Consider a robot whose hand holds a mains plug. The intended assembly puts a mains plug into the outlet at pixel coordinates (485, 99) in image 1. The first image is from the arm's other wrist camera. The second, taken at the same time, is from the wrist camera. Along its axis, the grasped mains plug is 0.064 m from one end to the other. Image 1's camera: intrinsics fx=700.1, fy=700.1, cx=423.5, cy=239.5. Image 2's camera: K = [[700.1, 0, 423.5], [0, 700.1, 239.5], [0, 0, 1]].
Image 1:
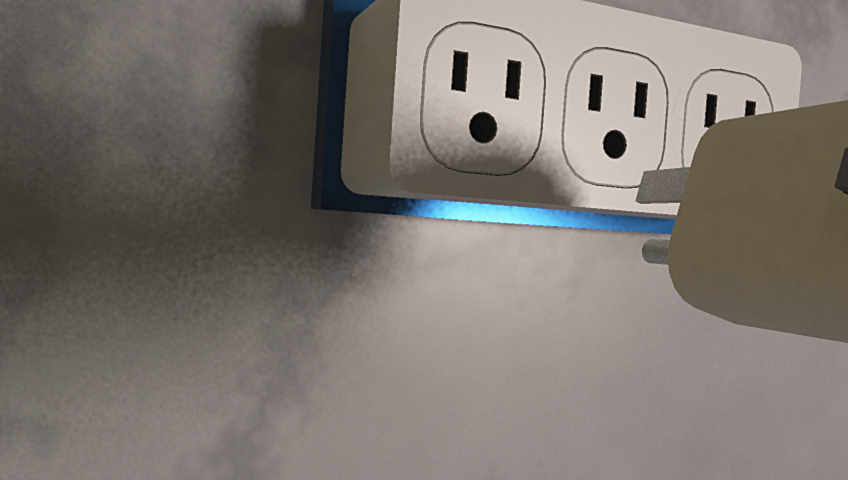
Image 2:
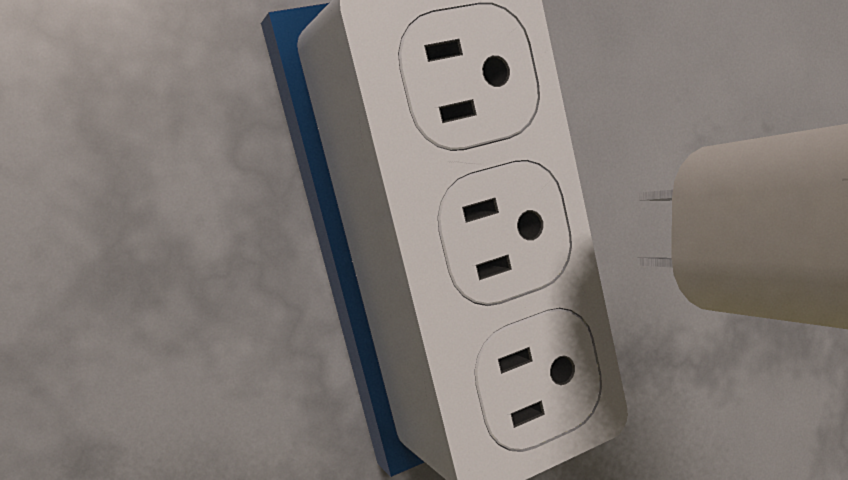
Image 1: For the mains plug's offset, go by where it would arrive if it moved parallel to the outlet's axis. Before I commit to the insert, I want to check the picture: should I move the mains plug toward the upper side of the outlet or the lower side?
Move it toward the upper side in the picture.

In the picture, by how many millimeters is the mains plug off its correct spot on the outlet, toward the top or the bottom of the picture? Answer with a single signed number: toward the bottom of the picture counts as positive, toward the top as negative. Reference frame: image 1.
+28.3 mm

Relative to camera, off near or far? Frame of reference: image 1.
Far

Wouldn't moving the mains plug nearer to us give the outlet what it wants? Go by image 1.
Yes

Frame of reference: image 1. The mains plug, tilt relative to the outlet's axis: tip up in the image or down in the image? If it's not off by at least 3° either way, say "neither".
neither

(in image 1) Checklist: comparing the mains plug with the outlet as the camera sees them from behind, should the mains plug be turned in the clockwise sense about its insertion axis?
No

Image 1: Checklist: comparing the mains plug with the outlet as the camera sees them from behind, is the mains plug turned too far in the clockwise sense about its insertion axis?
Yes

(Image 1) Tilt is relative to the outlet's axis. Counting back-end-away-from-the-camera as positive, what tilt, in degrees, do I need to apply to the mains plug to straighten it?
-2.3 degrees
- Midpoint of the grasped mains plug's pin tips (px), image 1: (657, 223)
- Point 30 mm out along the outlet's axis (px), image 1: (564, 76)
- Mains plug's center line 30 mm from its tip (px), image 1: (792, 224)
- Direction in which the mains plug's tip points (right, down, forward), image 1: [-0.41, -0.03, 0.91]
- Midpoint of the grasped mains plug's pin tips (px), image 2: (670, 229)
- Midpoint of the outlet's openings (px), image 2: (541, 379)
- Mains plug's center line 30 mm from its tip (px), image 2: (798, 228)
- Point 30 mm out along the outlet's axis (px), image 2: (629, 414)
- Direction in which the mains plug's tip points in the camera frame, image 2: [-0.36, -0.01, 0.93]
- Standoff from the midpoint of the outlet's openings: 22.6 mm
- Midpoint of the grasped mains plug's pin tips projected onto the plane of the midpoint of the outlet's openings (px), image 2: (599, 227)
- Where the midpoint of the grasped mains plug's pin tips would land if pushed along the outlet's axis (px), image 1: (589, 220)

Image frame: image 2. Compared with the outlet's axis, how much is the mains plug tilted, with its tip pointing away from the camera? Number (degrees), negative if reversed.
2.3
